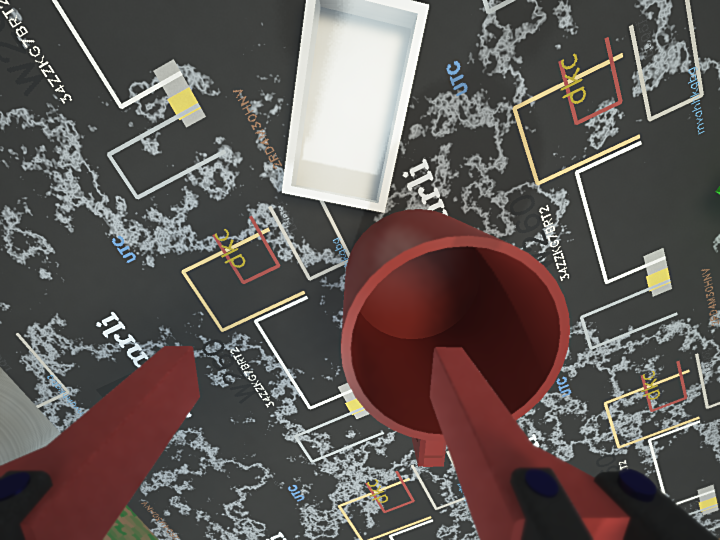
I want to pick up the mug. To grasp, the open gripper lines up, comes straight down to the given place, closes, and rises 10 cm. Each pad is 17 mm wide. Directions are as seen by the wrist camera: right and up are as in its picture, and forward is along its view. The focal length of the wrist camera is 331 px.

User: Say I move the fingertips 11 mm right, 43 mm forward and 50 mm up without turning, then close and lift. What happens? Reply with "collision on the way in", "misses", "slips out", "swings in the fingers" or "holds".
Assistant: collision on the way in

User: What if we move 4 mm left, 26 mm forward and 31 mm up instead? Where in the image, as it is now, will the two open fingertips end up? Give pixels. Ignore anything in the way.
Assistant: (220, 266) and (406, 268)

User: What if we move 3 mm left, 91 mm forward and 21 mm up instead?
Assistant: (269, 285) and (391, 286)
